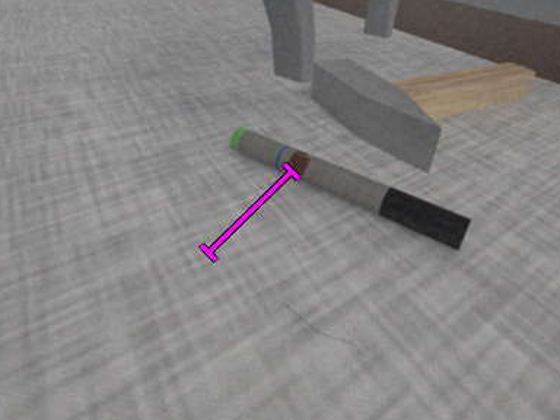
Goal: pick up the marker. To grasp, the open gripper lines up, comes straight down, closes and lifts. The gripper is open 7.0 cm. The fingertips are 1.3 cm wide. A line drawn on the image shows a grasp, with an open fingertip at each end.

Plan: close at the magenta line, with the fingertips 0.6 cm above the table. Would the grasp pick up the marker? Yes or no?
No
